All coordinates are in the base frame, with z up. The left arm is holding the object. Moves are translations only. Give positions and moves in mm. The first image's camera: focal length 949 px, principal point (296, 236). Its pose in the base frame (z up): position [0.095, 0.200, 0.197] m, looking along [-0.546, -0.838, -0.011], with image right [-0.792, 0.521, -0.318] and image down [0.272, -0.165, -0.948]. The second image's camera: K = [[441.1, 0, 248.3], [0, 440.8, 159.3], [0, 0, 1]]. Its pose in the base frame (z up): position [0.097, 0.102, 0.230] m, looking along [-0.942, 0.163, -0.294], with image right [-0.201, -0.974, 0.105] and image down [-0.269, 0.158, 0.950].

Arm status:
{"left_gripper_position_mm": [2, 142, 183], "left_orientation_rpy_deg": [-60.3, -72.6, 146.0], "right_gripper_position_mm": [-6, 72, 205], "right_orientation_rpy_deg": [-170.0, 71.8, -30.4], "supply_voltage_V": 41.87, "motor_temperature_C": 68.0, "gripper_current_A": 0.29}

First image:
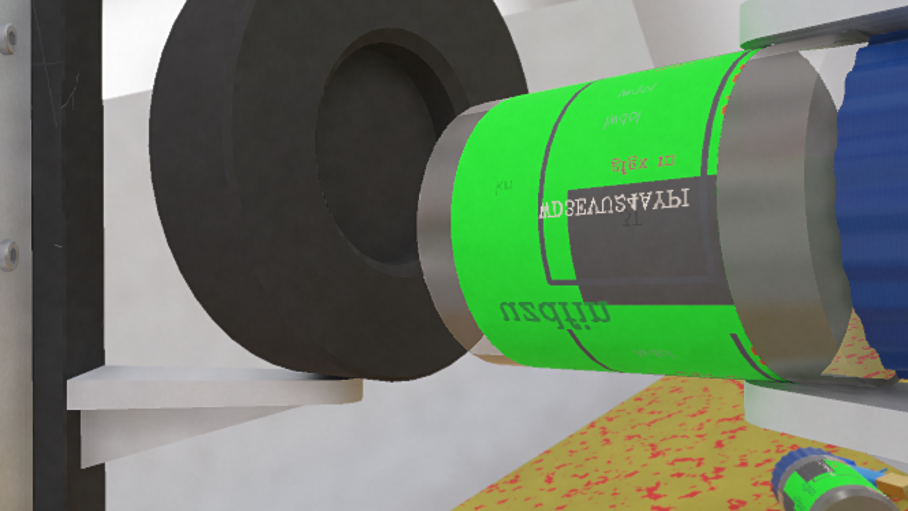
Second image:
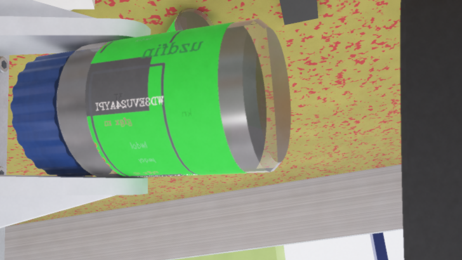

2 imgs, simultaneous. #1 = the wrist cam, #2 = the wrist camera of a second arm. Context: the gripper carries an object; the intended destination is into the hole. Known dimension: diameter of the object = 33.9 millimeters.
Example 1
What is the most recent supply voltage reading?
41.87 V
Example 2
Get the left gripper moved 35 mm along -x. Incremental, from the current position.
[-35, 0, 0]
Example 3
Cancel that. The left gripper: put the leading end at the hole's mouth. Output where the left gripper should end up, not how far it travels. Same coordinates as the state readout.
[-11, 115, 198]
